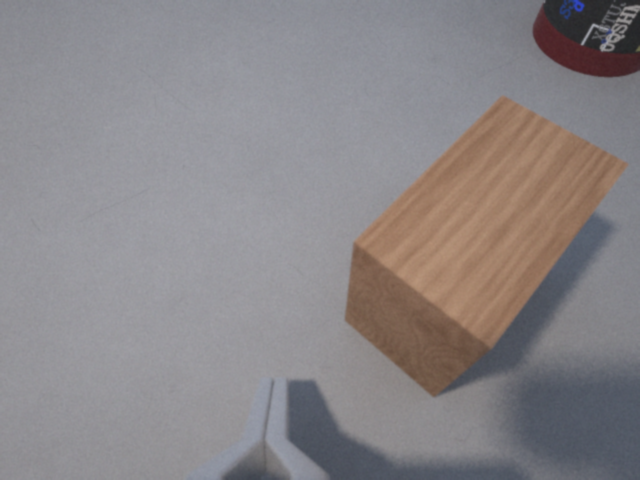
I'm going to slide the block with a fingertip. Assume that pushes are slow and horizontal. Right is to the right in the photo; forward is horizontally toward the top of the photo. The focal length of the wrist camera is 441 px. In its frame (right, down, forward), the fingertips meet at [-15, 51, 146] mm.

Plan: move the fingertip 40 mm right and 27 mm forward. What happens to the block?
It slides along with almost no turn.

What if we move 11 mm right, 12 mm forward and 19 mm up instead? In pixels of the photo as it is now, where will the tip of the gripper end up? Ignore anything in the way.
[306, 343]

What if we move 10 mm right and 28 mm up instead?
[302, 375]

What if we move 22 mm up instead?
[267, 379]
